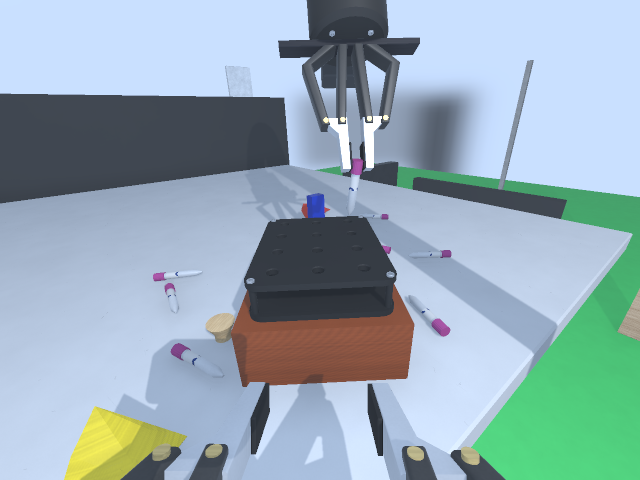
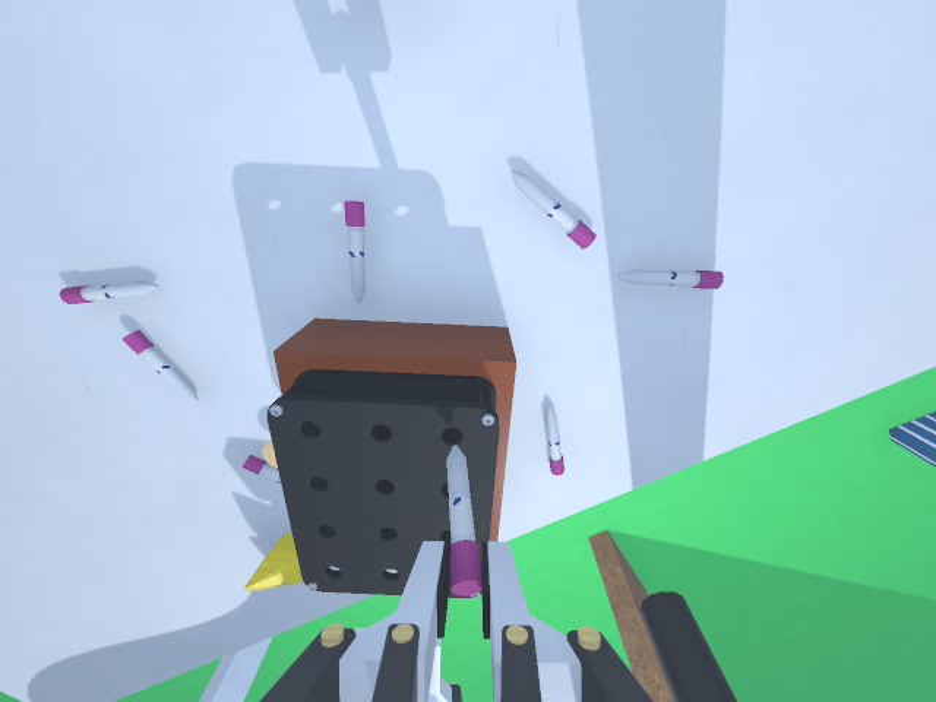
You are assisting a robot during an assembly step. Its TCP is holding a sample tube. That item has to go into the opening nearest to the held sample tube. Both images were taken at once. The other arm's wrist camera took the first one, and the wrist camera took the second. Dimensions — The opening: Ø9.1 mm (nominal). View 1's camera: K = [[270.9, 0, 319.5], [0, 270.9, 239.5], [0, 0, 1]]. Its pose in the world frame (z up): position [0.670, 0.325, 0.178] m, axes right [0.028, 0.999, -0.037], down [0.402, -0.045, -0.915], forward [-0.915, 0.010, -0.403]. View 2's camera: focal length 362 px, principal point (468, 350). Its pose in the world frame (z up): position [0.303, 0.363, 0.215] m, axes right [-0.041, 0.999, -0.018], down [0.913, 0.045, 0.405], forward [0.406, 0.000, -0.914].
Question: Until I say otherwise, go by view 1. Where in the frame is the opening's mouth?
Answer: (347, 221)
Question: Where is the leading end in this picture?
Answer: (349, 214)
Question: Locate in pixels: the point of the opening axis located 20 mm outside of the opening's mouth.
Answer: (347, 202)
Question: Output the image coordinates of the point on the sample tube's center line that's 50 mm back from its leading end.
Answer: (356, 167)
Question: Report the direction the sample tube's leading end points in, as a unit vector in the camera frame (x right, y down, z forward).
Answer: [-0.09, 0.84, 0.54]
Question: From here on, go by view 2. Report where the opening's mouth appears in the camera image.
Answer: (452, 436)
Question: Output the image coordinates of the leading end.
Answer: (455, 446)
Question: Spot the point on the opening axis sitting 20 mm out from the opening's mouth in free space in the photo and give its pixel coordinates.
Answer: (449, 467)
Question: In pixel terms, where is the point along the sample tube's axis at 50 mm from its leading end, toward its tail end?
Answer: (465, 565)
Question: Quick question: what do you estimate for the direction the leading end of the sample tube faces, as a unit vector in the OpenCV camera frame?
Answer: [-0.10, -0.55, 0.83]
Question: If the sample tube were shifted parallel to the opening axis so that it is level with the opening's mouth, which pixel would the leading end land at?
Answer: (456, 436)
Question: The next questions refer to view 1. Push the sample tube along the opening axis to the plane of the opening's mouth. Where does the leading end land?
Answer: (349, 221)
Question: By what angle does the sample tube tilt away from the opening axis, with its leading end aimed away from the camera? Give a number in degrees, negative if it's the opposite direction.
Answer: 8
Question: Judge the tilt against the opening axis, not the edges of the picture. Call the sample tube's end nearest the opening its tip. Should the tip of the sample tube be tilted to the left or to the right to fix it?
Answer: The tip should be tilted to the right.
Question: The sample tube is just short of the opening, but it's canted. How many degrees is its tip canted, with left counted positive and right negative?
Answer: +8°
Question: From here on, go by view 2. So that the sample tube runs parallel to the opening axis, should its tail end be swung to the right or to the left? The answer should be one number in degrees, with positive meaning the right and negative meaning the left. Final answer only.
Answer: -7
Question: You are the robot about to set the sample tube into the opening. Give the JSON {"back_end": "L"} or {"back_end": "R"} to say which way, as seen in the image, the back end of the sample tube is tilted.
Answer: {"back_end": "R"}
